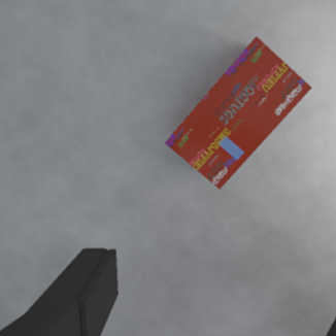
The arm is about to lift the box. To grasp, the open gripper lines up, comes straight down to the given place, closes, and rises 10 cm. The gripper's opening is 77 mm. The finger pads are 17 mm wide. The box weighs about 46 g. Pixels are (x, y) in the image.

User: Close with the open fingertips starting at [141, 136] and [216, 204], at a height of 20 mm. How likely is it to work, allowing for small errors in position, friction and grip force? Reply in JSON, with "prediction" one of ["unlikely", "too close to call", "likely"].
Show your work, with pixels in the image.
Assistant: Way in: clear.
Between the pads: nothing. They close 4 mm to the side of it.
Answer: {"prediction": "unlikely"}
